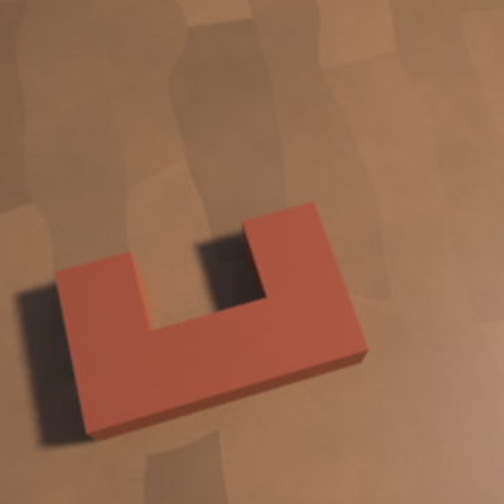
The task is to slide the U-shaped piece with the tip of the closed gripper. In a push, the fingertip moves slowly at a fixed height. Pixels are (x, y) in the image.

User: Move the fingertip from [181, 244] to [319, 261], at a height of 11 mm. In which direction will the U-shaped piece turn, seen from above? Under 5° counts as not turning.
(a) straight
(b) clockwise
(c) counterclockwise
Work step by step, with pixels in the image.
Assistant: In the image, it goes mostly right.
The center of mass is at [212, 328].
The push's line passes above the center of mass.
Pushing right, above the center of mass, turns it clockwise.
Answer: b
